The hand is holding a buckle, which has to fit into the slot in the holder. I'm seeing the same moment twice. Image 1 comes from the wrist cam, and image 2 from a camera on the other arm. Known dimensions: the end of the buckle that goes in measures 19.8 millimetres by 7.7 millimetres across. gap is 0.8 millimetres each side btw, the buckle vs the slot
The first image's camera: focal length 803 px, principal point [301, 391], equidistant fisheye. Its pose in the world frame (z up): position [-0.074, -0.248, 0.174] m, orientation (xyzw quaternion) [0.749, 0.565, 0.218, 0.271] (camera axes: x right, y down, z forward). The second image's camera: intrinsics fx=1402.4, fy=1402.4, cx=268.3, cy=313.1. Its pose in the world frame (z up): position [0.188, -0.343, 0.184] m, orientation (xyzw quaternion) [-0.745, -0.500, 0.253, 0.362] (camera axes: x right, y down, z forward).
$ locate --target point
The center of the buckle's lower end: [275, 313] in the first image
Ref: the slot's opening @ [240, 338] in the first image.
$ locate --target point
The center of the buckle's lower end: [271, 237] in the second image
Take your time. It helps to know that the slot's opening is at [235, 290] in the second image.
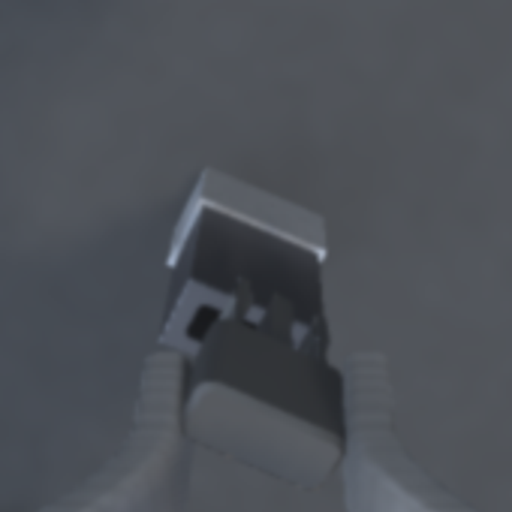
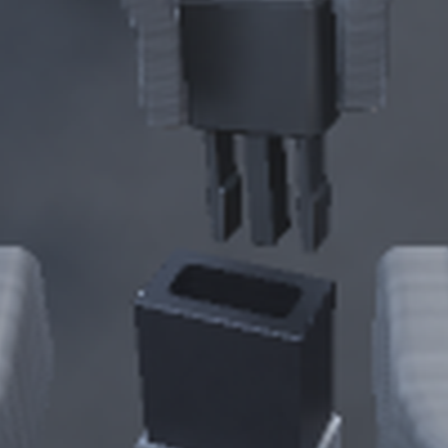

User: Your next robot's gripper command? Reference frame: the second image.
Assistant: Tilt the buckle's rear end 2.8 degrees to the right and 9.2 degrees nearer to the camera, pivoting on its tip. Shift the buckle 6.2 mm to the left and 9.1 mm nearer to the camera. Then push it straight in.
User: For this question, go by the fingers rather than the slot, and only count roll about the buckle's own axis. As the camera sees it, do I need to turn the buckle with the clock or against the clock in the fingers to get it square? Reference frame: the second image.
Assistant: against
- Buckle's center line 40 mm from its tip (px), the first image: [263, 434]
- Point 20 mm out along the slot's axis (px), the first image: [236, 405]
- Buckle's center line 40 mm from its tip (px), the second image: [254, 2]
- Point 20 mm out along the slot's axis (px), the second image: [231, 186]
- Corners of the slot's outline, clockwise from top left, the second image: [186, 261], [306, 287], [286, 320], [163, 293]
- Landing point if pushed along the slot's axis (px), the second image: [271, 257]
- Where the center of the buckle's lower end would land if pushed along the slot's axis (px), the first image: [275, 301]
